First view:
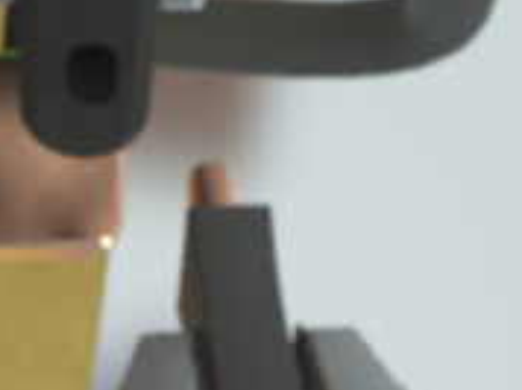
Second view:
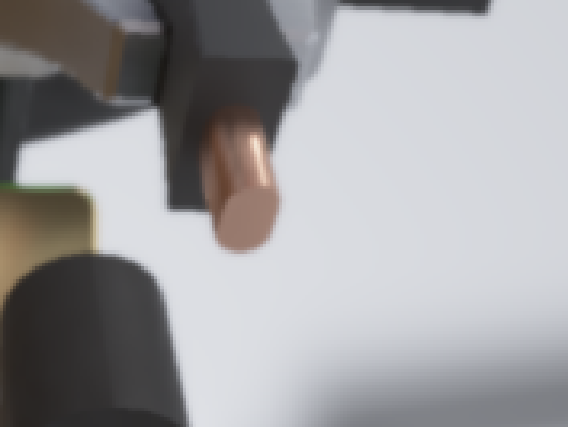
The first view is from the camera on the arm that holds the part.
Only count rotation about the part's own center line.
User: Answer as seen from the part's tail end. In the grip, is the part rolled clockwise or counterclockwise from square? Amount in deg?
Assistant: clockwise, 3°
